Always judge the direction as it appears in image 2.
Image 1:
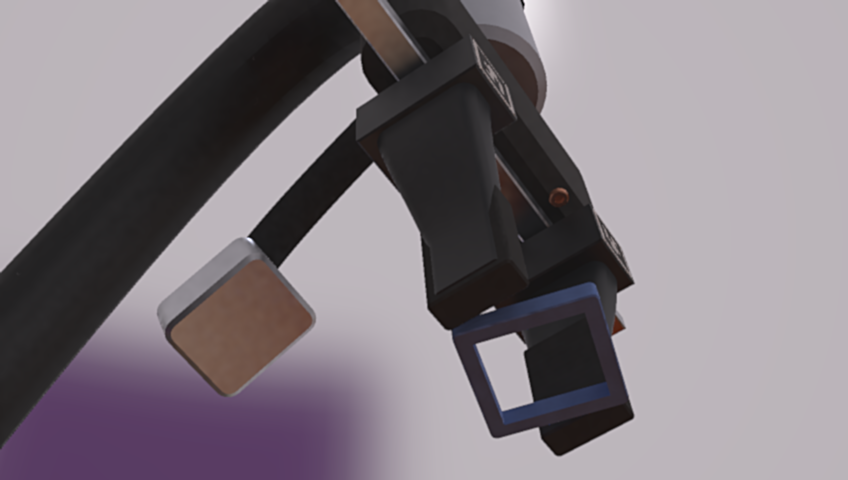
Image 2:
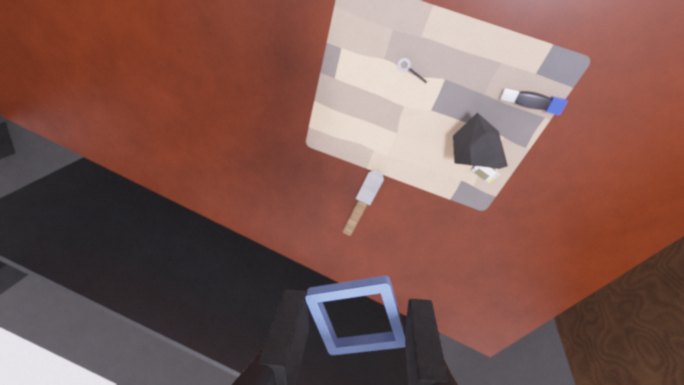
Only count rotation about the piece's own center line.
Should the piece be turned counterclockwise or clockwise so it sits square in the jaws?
Clockwise
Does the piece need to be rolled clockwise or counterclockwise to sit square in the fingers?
Clockwise
